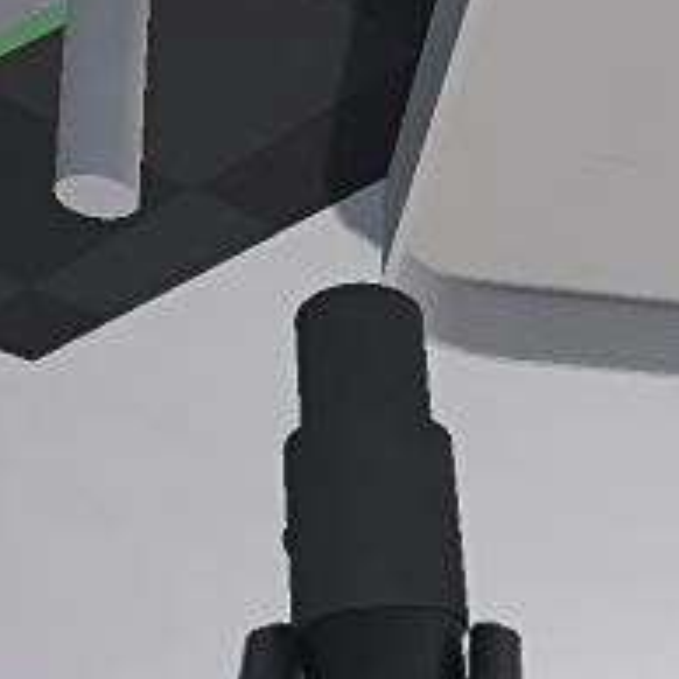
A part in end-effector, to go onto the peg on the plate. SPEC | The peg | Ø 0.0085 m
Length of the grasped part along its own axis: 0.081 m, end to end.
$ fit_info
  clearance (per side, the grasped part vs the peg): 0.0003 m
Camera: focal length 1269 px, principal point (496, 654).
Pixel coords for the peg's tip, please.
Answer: (97, 197)

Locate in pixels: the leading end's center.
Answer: (358, 317)

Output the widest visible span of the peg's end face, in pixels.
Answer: 85

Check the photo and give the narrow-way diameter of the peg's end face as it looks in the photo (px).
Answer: 41

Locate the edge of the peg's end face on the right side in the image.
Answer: (138, 201)

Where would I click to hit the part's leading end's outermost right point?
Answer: (421, 319)

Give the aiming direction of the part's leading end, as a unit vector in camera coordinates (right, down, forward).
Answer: [-0.09, -0.95, 0.29]

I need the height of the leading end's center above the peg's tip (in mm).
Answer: 10

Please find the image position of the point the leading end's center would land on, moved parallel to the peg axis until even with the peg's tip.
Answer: (360, 234)

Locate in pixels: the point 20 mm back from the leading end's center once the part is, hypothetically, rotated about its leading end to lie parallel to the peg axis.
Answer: (356, 489)

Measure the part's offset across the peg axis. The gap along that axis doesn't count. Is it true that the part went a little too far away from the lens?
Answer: Yes

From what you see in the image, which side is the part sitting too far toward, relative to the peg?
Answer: The right

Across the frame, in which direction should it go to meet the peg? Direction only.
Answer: left

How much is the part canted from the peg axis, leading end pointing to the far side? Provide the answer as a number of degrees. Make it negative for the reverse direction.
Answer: +7

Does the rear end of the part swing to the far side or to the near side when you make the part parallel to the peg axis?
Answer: Far side
